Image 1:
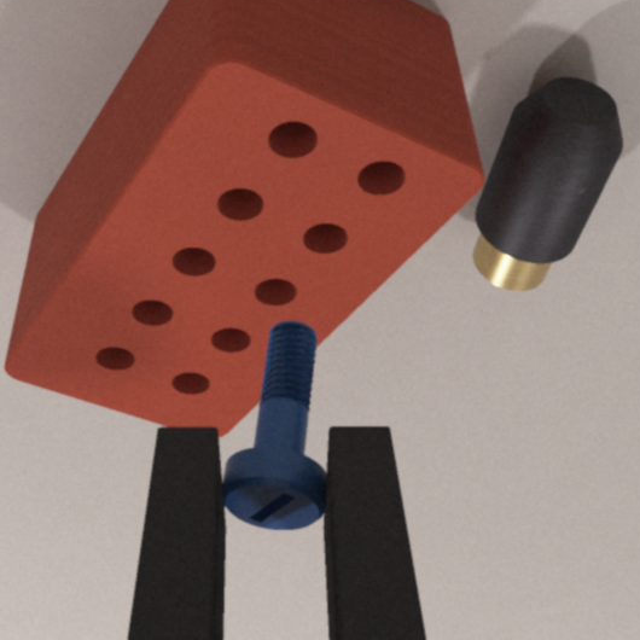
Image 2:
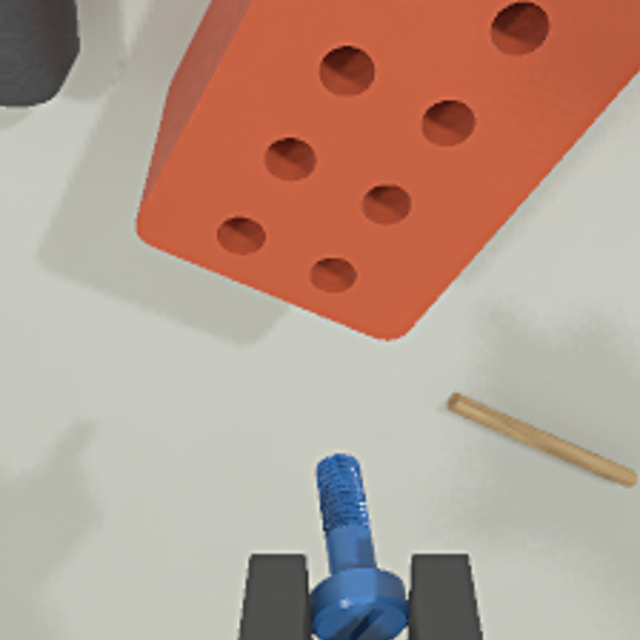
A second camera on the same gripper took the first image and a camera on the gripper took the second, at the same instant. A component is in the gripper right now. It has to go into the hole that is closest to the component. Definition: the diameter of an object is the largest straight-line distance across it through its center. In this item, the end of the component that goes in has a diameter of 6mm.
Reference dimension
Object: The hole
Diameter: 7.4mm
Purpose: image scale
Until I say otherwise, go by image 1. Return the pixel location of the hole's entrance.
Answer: (292, 140)
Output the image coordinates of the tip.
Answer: (293, 333)
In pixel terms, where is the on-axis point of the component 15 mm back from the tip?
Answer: (280, 442)
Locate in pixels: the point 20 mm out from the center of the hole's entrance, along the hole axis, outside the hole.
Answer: (296, 239)
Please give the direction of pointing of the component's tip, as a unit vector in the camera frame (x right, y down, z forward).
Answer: [0.14, -0.71, 0.69]
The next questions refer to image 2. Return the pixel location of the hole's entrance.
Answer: (332, 275)
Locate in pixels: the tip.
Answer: (337, 467)
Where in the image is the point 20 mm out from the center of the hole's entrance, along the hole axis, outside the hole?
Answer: (331, 369)
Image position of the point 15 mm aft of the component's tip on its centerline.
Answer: (352, 566)
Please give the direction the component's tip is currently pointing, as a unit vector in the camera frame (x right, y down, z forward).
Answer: [-0.11, -0.68, 0.73]
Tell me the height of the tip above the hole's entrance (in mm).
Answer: 36
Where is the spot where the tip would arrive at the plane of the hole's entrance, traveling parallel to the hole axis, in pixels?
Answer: (338, 279)
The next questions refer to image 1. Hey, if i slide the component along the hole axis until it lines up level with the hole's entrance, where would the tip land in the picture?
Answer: (287, 135)
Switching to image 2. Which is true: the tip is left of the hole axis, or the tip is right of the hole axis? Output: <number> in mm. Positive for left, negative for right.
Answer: -1
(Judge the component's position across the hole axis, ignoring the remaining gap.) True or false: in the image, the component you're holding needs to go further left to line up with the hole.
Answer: True
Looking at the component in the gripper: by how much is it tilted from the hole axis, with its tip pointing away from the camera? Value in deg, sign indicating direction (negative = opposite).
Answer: 1
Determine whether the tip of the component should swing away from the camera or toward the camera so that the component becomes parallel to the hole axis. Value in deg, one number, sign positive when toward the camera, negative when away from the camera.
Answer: 1
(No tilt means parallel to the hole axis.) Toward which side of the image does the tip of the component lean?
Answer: Left
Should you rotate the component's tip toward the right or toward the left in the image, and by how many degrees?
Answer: Toward the right, 7°
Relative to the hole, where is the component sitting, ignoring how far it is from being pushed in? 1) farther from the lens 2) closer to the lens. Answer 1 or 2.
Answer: 1
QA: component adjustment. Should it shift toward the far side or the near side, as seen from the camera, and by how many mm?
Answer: Near side, 1 mm
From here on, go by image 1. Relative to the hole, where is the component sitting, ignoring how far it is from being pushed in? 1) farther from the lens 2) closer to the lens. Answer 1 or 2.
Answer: 2
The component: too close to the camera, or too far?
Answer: Too close
